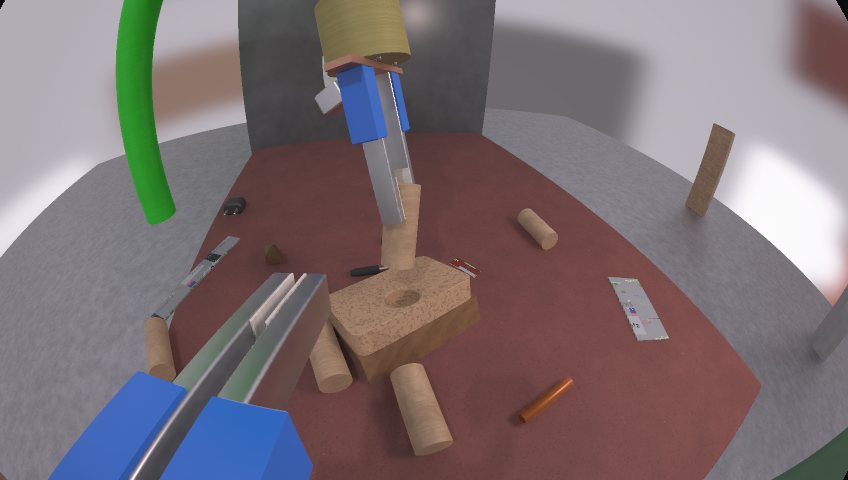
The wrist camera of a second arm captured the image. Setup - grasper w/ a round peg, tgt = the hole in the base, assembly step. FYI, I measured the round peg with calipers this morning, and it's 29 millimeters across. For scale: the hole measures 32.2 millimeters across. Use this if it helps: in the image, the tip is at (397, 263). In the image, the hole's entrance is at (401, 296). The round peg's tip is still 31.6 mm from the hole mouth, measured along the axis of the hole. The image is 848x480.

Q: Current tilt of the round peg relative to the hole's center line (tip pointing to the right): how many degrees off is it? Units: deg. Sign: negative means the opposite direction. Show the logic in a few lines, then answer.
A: Tip at (397, 263)
50 mm back along its center line: (401, 206)
If it were straight, that would be at (387, 208)
The difference has a component of 14.3 px to the right
At about 1.23 px/mm, that's 14.3 / 1.23 = 11.6 mm
Its rear end leans asin(11.6 / 50) = 13° that way, so its tip points to the left
So: -13

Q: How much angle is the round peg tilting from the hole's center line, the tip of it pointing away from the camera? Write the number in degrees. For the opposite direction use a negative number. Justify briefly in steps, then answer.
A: If it were straight, the round peg would be seen about 65° from end-on
It's seen about 71° from end-on
Its rear end leans 71 - 65 = 6° further from the camera, so its tip points nearer to the camera
So: -6

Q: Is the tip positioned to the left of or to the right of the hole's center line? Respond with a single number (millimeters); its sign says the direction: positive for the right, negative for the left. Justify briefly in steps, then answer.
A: Tip at (397, 263), hole at (401, 296)
Gap along the axis ≈ 31.6 mm
Pushed straight in, it lands at (403, 294)
Its miss has a component of 1.9 px to the right
Scale that way ≈ 1.1 px/mm
Offset = 1.9 / 1.1 = 1.7 mm
So: 1.7
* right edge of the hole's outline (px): (419, 293)
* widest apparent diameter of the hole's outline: 35 px
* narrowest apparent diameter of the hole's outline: 18 px
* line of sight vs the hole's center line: 59 deg
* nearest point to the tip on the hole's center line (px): (395, 265)
